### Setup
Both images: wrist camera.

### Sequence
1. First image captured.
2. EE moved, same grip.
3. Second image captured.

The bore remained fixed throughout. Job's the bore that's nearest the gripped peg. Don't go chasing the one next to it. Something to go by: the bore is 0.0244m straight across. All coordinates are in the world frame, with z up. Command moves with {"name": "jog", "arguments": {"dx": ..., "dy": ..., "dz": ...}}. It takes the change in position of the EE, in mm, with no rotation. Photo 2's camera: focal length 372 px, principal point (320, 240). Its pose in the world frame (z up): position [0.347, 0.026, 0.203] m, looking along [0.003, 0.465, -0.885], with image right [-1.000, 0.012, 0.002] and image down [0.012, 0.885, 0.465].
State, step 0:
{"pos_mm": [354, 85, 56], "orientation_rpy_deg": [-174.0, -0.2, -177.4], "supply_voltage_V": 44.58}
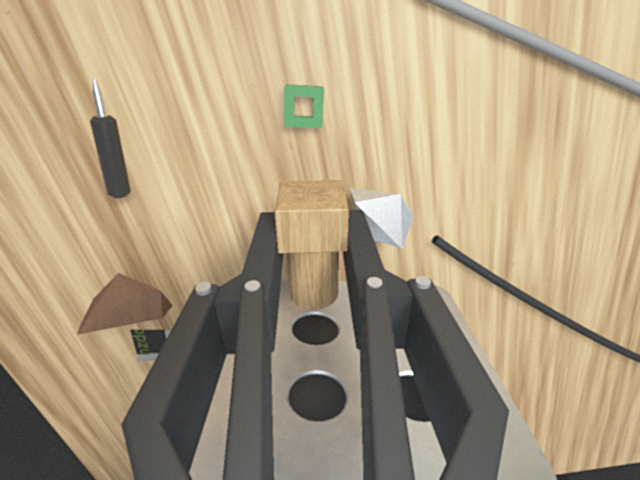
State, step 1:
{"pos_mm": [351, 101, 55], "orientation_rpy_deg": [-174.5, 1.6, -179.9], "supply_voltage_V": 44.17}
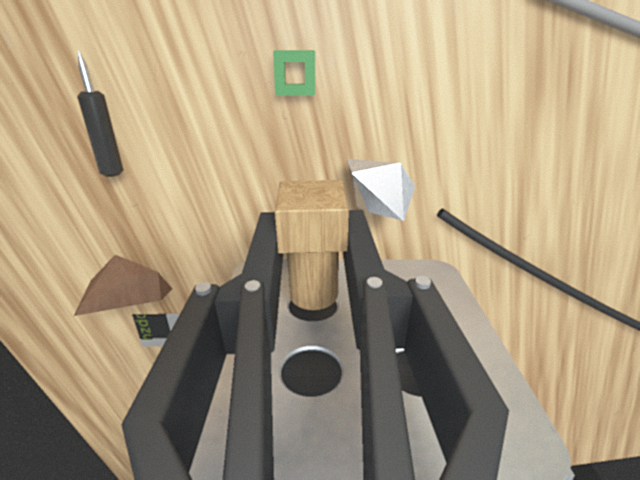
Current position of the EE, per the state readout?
[351, 101, 55]
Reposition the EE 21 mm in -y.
{"name": "jog", "arguments": {"dx": 0, "dy": -21, "dz": 0}}
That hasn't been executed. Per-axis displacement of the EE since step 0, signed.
[-3, 16, -1]
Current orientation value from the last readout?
[-174.5, 1.6, -179.9]
